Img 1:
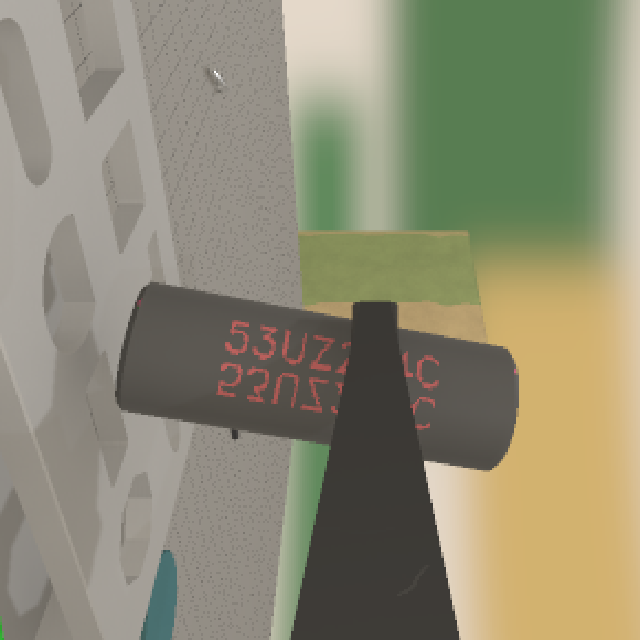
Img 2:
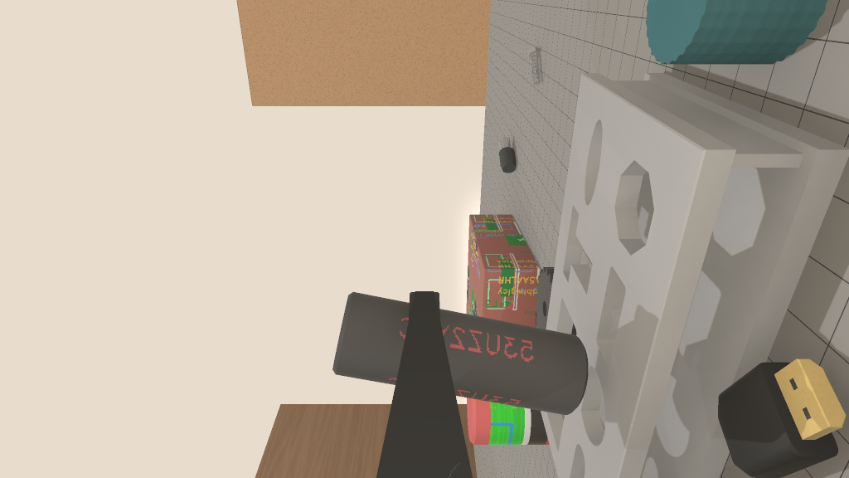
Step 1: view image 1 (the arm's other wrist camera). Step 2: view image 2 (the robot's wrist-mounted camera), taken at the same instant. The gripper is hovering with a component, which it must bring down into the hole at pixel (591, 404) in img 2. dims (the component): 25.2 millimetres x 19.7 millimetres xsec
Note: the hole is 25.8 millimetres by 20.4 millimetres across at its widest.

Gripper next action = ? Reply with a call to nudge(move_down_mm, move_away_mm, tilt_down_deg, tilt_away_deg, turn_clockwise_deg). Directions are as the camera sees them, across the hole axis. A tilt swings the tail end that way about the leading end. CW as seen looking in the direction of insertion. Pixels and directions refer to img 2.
nudge(9.4, 10.4, 9, 10, -3)

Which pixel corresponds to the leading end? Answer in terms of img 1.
[132, 344]

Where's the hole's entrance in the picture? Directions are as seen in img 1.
[72, 284]

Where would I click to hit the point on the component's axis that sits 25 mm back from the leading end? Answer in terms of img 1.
[260, 366]

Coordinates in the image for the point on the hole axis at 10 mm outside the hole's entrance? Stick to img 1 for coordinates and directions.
[126, 284]

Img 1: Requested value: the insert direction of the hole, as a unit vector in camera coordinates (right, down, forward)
[-1.00, 0.00, 0.00]

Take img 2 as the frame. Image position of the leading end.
[571, 374]

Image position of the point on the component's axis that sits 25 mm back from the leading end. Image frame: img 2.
[496, 360]

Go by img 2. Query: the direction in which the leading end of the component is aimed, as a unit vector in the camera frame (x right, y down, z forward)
[0.97, 0.20, 0.11]

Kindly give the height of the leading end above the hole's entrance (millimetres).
8.9

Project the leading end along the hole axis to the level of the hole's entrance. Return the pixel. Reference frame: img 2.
[599, 374]

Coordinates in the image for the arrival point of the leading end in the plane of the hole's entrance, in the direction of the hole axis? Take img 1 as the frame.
[86, 344]

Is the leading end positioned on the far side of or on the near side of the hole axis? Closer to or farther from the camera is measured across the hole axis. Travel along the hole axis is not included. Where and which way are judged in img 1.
far side

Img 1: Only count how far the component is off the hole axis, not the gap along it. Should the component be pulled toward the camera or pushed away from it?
pulled

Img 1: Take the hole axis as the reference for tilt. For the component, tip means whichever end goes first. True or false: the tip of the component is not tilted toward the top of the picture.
False

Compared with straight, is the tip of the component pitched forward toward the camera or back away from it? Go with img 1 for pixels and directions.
The tip is pitched forward toward the camera.

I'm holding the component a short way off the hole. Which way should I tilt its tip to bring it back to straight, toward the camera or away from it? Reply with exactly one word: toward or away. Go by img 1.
away
